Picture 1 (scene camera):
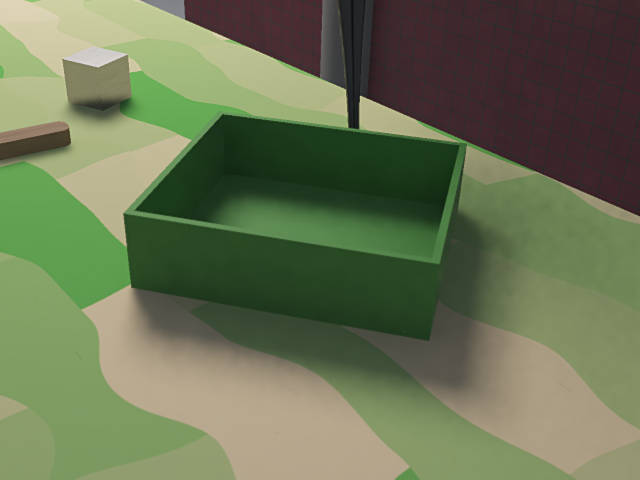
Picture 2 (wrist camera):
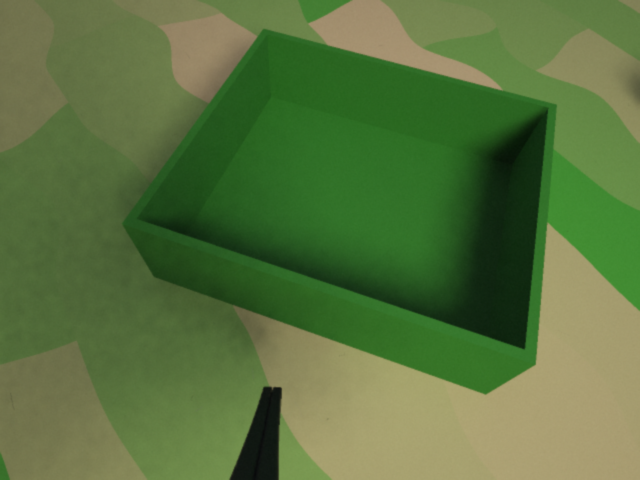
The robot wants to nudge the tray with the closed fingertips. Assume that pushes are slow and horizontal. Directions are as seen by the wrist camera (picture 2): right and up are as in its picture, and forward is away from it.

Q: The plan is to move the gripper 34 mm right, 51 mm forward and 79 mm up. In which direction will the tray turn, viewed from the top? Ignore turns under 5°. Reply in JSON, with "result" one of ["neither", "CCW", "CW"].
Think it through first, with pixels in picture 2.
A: The push goes from (272, 393) to (354, 192).
In picture 2, it goes mostly up.
The center of mass is at (358, 198). Projected to the push's height, it's at (360, 186).
The push's line passes through the center of mass.
Pushing up, through the center of mass, slides it with almost no turn.
Answer: {"result": "neither"}

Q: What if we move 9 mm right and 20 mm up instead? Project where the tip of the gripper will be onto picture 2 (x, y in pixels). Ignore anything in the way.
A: (298, 338)

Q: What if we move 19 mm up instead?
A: (272, 341)
